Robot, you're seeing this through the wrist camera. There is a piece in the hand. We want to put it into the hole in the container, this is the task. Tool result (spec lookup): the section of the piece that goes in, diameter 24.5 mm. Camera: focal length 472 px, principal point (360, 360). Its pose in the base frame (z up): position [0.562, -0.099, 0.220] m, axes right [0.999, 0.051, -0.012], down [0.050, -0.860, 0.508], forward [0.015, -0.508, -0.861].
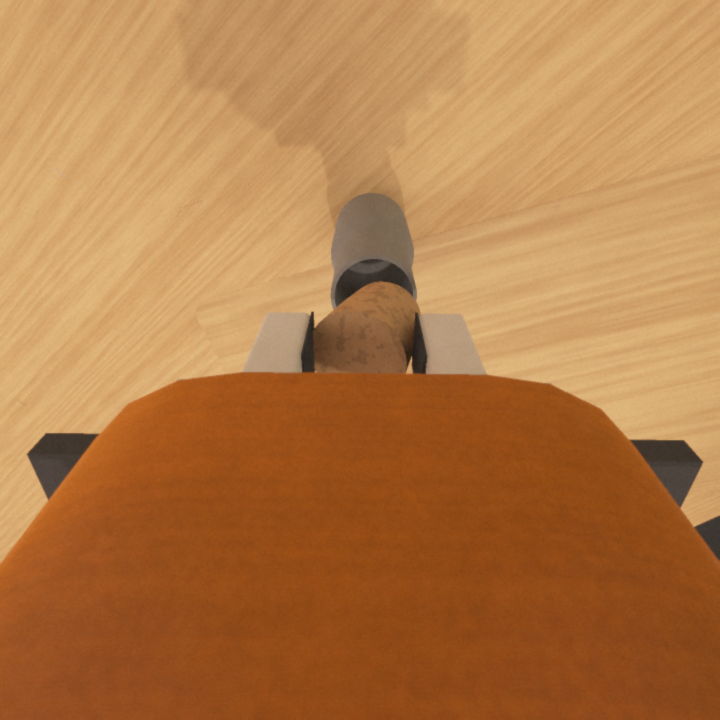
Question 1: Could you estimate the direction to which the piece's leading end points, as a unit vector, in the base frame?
[0.31, 0.01, -0.95]
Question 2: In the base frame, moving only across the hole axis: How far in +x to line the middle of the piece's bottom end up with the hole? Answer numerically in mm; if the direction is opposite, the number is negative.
-3.3
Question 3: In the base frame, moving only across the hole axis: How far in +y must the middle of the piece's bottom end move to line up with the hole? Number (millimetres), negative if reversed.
1.8
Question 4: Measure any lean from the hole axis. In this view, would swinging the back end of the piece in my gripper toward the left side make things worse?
Yes
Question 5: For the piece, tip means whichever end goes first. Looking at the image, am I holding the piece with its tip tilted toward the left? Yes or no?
No
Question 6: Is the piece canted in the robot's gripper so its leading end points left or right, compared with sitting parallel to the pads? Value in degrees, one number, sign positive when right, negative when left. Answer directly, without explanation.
18
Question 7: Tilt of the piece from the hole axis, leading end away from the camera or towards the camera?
Away
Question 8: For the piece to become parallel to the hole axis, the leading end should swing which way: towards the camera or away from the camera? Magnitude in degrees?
Towards, 2°
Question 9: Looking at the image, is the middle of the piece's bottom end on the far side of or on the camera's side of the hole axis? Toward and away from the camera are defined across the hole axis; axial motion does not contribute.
Far side
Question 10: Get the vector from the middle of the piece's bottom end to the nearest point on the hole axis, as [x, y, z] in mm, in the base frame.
[-3.3, 1.8, 0.0]
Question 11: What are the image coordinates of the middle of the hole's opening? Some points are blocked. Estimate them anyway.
(373, 296)
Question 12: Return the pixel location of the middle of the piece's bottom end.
(384, 316)
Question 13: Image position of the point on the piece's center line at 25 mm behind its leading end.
(357, 356)
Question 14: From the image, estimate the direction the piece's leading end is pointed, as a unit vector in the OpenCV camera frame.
[0.32, -0.48, 0.82]
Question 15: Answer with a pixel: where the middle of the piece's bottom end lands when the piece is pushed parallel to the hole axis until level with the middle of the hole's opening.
(383, 302)
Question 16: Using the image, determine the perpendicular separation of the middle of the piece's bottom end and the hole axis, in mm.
3.8 mm
